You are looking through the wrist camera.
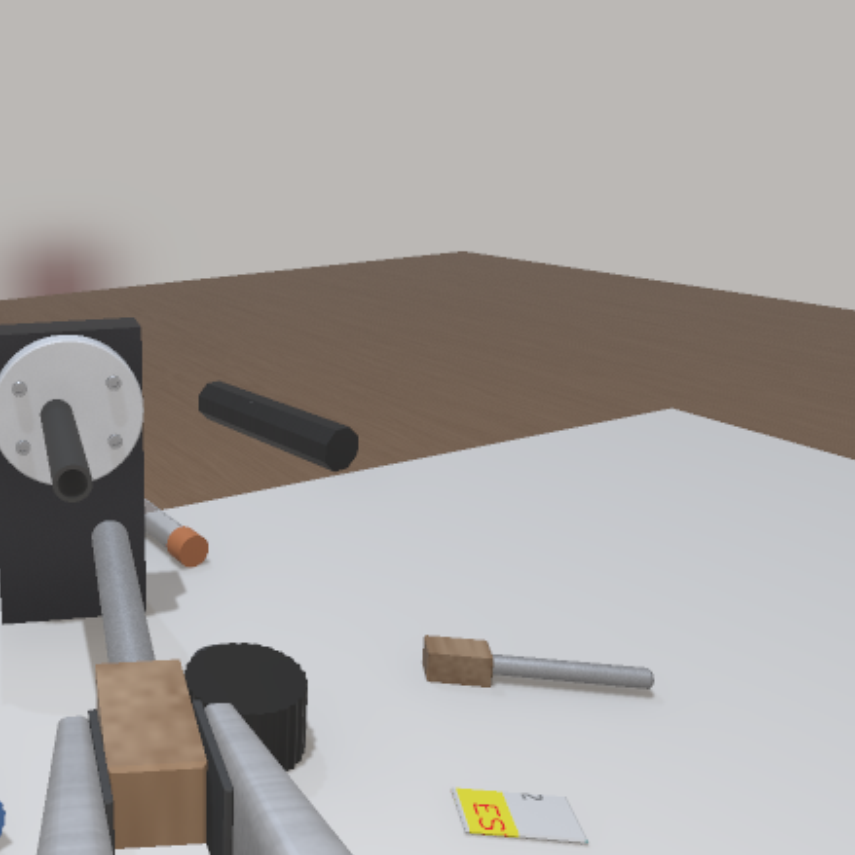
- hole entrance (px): (72, 483)
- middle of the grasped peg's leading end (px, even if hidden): (109, 534)
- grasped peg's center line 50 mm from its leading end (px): (137, 696)
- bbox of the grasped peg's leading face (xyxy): [96, 523, 121, 546]
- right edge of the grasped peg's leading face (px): (121, 531)
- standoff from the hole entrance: 88 mm
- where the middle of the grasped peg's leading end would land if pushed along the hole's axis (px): (69, 399)
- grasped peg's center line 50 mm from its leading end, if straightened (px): (156, 694)

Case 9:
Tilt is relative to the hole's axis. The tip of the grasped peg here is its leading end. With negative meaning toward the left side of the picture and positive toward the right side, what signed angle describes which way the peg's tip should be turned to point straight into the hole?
-3°

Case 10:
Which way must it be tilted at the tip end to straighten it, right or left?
left

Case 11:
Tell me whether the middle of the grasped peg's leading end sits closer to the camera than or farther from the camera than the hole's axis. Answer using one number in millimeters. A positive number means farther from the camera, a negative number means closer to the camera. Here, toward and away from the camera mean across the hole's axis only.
-25

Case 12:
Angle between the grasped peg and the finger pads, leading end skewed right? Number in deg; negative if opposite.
3
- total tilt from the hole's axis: 3°
